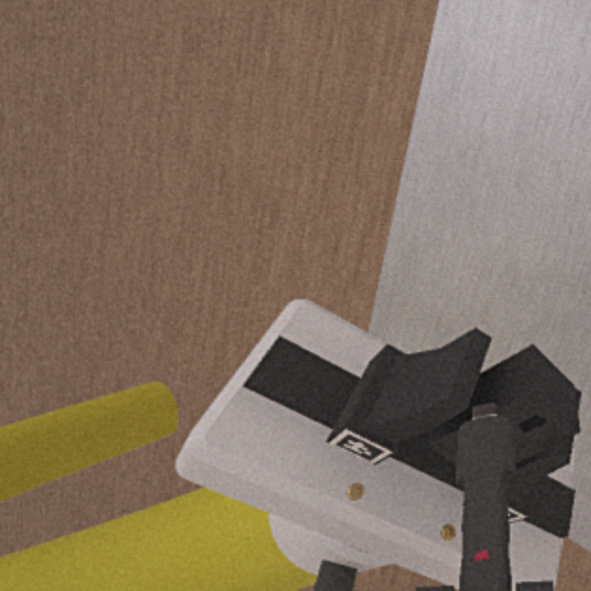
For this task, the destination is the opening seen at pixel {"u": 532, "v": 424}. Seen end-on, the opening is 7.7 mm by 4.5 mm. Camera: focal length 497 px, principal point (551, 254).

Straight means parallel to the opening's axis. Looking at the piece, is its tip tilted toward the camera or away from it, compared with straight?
away
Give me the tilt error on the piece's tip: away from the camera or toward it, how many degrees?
Away from the camera, 3°
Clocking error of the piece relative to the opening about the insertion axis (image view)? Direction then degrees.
CW 27 deg
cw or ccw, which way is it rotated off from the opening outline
cw
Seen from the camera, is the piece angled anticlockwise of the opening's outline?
No
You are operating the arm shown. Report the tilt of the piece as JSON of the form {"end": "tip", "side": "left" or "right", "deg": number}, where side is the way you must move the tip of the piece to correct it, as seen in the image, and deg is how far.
{"end": "tip", "side": "right", "deg": 3}
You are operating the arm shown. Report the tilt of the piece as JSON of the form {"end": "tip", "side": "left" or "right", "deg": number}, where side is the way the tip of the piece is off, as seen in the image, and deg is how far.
{"end": "tip", "side": "left", "deg": 3}
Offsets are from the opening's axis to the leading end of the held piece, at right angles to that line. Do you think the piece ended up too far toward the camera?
Yes
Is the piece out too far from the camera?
No
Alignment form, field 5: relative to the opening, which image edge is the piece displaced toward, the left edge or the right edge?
Left edge
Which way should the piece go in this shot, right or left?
It should go right.
